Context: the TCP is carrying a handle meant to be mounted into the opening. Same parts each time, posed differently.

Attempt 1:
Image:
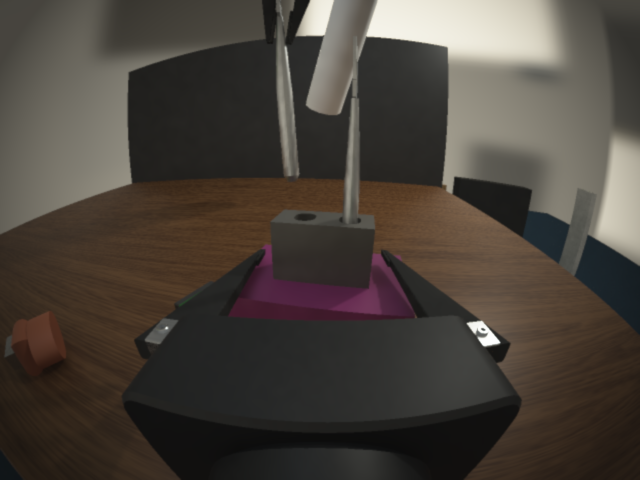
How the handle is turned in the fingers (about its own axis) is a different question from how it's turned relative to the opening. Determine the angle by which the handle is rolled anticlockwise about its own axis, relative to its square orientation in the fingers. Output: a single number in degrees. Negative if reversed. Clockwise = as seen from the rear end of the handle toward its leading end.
0

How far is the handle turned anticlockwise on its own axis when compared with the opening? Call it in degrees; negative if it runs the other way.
13

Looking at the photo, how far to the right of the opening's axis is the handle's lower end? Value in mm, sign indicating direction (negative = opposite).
-8.3

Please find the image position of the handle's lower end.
[292, 180]

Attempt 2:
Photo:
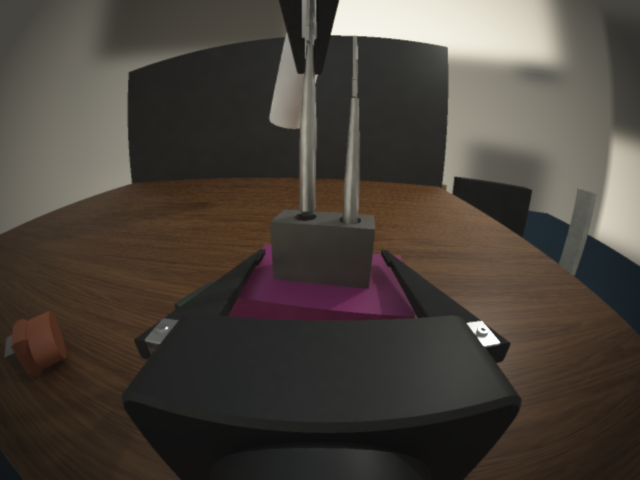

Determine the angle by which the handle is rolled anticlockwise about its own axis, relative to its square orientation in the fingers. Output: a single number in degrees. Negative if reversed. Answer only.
-26

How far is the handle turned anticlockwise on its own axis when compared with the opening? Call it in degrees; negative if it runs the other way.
0

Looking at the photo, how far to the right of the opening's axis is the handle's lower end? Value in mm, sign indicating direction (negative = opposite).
1.4

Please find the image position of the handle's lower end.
[307, 214]

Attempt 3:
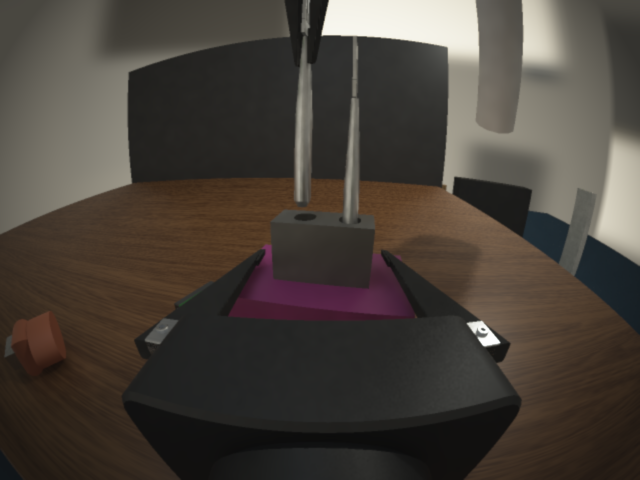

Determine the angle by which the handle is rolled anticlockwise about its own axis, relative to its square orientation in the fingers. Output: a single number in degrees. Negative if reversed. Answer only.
32

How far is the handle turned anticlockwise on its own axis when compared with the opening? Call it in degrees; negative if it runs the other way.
-2

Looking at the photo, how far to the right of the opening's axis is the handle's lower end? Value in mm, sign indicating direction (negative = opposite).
-1.8

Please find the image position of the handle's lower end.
[302, 206]

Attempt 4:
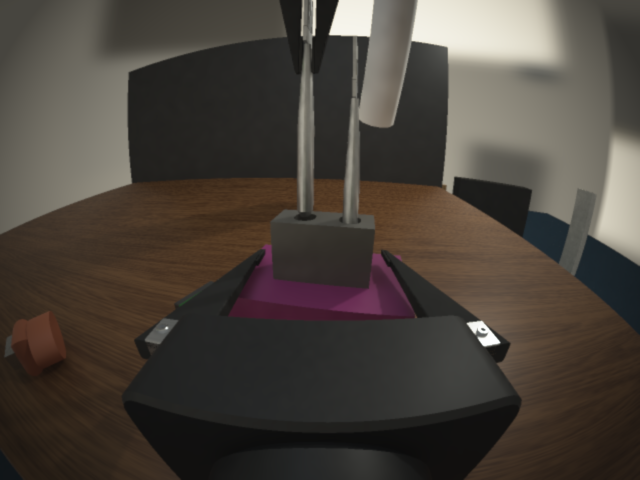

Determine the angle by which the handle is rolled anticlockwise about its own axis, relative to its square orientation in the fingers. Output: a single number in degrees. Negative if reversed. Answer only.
0

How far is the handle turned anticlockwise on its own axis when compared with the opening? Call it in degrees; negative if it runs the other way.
0

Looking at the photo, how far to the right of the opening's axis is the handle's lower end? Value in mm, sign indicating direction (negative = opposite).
0.0

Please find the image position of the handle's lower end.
[305, 215]

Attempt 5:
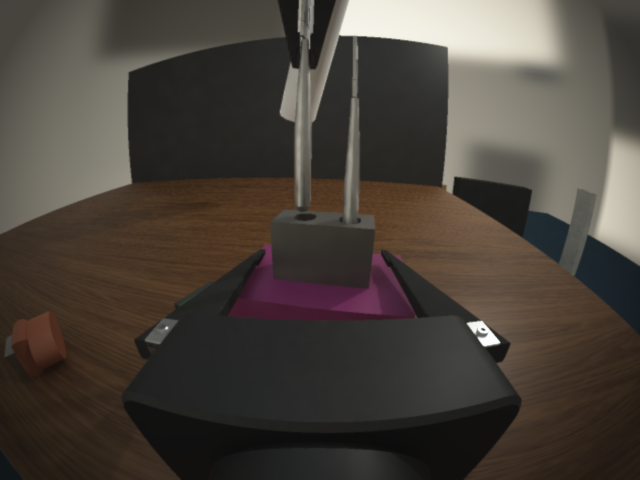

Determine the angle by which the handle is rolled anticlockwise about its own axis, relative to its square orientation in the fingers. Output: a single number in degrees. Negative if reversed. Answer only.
-22

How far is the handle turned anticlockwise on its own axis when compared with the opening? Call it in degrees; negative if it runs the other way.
0

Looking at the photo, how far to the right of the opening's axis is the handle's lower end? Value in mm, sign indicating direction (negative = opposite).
-1.6

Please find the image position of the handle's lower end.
[302, 210]

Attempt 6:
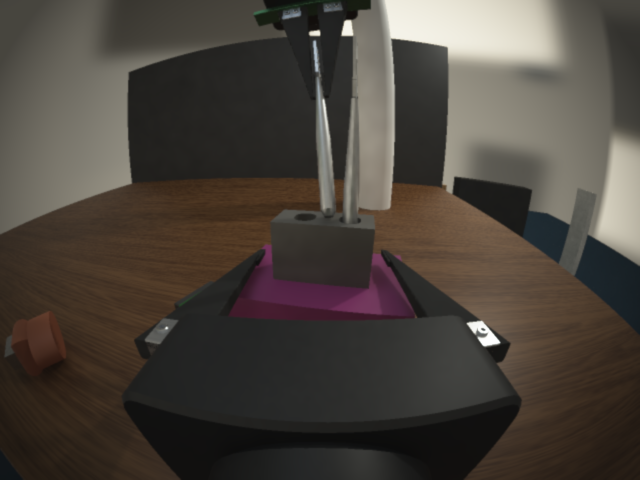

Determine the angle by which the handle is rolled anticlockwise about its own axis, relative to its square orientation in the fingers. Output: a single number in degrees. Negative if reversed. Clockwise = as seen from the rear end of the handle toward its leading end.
2

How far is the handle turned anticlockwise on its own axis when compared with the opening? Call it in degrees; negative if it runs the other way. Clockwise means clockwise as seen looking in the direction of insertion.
3

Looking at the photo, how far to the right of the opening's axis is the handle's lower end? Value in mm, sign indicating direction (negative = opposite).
15.0

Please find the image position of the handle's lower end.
[328, 216]

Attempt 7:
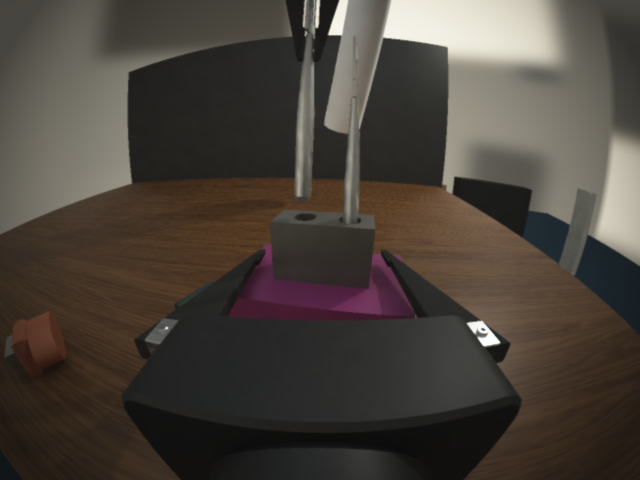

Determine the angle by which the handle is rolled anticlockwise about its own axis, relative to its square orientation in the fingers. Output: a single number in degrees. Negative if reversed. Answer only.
-13

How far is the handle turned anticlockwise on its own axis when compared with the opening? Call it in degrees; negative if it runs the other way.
-3

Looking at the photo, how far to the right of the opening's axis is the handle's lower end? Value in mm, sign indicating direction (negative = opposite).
-1.7

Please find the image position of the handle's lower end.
[302, 201]

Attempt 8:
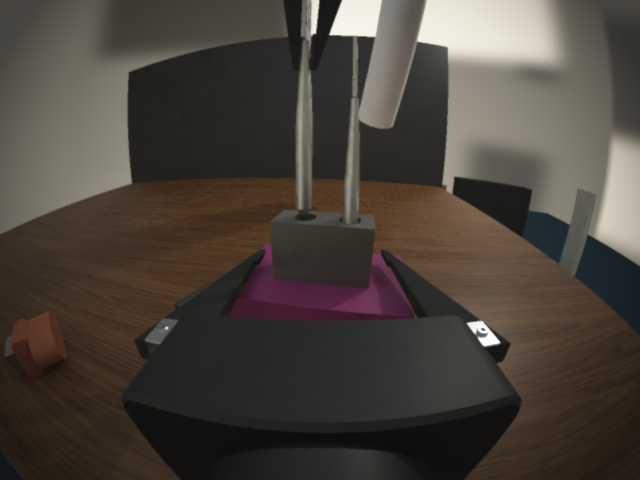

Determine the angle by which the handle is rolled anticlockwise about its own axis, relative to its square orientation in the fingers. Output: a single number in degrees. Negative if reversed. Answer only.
0

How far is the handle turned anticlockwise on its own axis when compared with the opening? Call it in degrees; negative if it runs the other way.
0

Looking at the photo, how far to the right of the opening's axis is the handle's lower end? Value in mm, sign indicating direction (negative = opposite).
-1.0

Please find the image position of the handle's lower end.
[303, 213]
